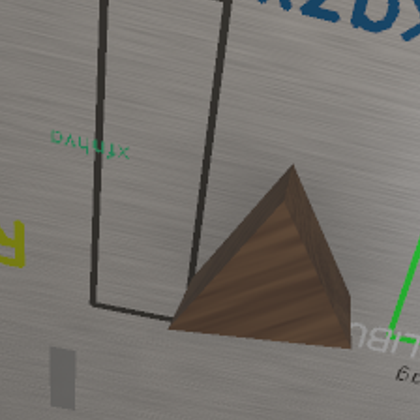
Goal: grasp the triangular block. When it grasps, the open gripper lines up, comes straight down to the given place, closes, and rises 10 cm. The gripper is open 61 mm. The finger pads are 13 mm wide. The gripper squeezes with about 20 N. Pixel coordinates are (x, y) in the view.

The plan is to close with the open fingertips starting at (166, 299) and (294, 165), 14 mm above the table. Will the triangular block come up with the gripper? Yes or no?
Yes
